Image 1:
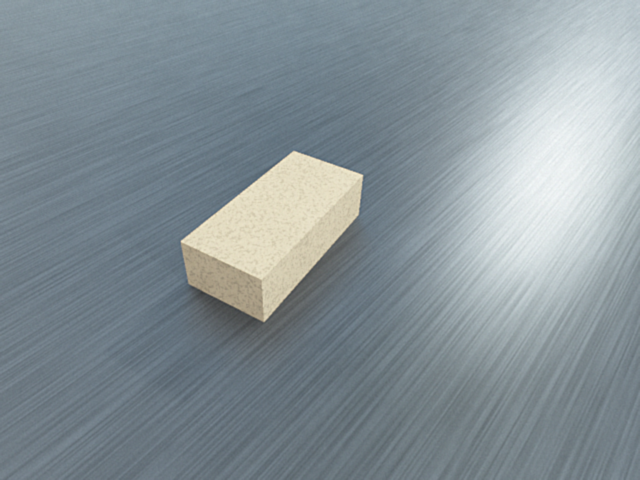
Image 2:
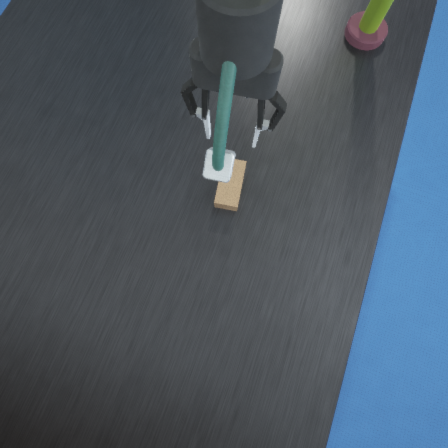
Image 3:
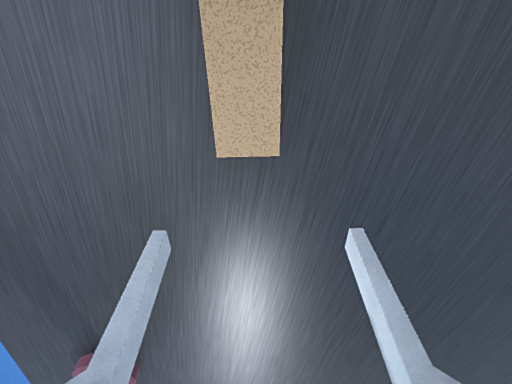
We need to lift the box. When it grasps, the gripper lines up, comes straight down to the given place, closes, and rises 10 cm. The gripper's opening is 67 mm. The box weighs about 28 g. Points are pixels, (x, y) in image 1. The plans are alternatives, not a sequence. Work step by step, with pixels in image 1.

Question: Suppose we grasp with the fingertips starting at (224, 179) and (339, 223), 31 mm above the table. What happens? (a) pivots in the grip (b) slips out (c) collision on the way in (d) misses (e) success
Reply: Way in: clear.
Between the pads: nothing. They close 3 mm short of it.
Answer: d

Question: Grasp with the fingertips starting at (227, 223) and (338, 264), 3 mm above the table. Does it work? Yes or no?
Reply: Way in: clear.
The fingers overlap it by 24 mm from their tips.
Width at the pads: 44 mm
Once gripped, the pads press on it head-on.
Weight: about 28 g
Center of mass: (280, 226), 1 mm horizontally from the middle of where it's gripped
The pads can hold that.
Answer: Yes

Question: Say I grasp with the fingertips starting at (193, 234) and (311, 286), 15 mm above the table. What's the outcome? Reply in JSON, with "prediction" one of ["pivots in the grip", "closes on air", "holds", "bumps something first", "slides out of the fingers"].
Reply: Way in: clear.
The fingers overlap it by 12 mm from their tips.
Width at the pads: 43 mm
Once gripped, the pads press on it head-on.
Weight: about 28 g
Center of mass: (280, 226), 30 mm horizontally from the middle of where it's gripped
The pads can hold that.
Answer: {"prediction": "holds"}

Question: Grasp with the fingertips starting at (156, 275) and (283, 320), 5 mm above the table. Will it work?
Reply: Way in: clear.
The fingers overlap it by 22 mm from their tips.
They meet a corner or a slope.
That's too steep for friction to hold.
Answer: No

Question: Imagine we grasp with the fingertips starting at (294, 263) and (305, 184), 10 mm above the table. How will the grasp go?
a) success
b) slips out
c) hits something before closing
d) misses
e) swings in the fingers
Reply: Way in: a finger hits the box at (302, 238).
Answer: c

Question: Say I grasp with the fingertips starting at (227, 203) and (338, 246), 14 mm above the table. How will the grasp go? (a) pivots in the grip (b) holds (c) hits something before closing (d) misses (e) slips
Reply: Way in: clear.
The fingers overlap it by 13 mm from their tips.
Width at the pads: 43 mm
Once gripped, the pads press on it head-on.
Weight: about 28 g
Center of mass: (280, 226), 2 mm horizontally from the middle of where it's gripped
The pads can hold that.
Answer: b
